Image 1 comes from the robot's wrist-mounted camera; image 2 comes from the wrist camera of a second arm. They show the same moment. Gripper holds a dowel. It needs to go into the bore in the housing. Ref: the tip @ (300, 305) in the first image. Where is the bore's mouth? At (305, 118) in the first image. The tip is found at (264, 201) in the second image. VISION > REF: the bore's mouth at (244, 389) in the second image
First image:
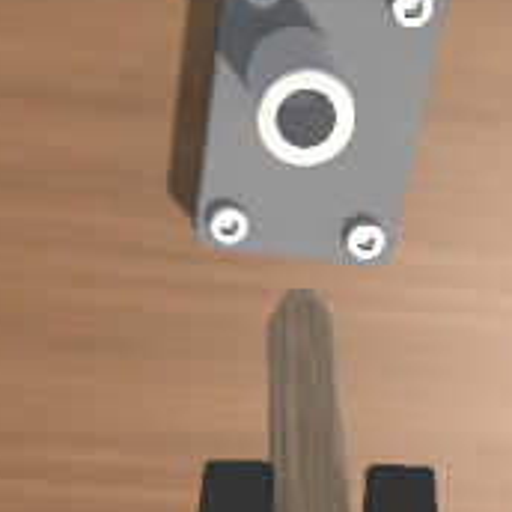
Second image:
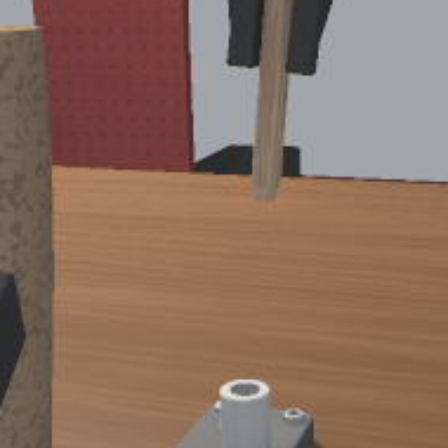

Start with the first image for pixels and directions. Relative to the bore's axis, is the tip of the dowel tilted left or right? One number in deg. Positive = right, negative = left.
6

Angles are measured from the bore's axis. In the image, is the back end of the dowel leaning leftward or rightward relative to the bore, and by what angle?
Leftward, 6°

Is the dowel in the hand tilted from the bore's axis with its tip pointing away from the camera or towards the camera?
Towards

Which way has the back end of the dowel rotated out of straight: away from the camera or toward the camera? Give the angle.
Away from the camera, 8°

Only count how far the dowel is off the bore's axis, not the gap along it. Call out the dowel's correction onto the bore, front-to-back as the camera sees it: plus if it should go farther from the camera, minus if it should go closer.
-1 mm

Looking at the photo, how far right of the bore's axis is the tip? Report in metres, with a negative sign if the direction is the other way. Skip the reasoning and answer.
-0.006

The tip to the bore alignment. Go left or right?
Right
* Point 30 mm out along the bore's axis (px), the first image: (329, 201)
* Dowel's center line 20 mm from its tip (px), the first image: (305, 422)
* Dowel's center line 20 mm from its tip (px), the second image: (270, 122)
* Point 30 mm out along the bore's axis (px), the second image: (242, 286)
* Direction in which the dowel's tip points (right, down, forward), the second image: [-0.08, 0.98, 0.20]
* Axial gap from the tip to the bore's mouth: 0.053 m
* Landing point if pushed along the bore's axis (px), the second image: (267, 386)
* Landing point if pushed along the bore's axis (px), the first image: (265, 137)

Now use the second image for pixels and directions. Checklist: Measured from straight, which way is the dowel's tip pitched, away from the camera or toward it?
The tip is pitched 8° toward the camera.

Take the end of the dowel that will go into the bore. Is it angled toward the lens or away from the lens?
Toward the lens
